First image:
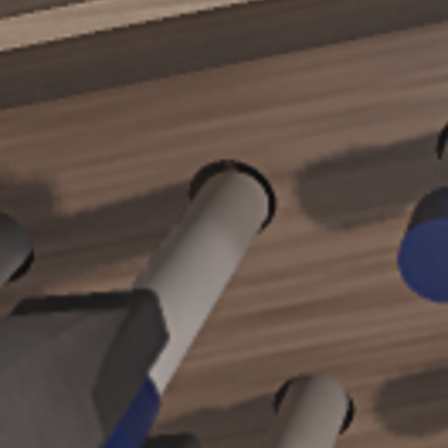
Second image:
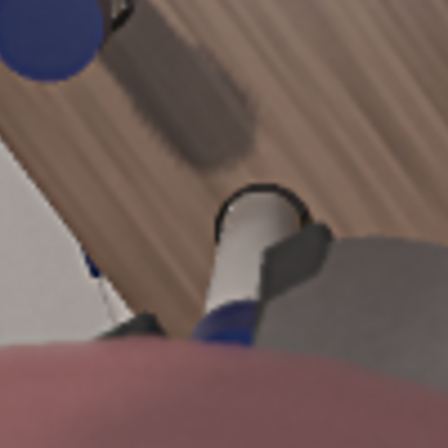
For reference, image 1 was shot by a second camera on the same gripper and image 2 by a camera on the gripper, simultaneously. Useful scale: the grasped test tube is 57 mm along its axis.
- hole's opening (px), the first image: (232, 199)
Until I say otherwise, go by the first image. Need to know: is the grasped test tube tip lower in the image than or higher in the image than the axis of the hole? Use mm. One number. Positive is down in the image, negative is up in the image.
-0.1
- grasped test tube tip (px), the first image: (236, 199)
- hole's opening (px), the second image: (264, 231)
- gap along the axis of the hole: 0.2 mm
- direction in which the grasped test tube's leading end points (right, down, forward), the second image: [-0.03, -0.19, 0.98]
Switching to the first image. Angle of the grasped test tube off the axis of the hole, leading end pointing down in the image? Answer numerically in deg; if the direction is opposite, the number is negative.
0.0
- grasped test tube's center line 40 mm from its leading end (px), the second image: (250, 330)
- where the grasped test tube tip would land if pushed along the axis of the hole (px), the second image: (261, 227)
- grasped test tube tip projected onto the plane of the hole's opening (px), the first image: (236, 198)
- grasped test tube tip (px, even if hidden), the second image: (261, 227)
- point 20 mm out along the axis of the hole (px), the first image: (186, 269)
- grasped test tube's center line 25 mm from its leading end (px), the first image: (177, 288)
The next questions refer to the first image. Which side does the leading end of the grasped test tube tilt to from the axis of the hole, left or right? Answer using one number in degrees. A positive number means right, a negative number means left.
0.0
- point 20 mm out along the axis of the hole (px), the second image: (259, 278)
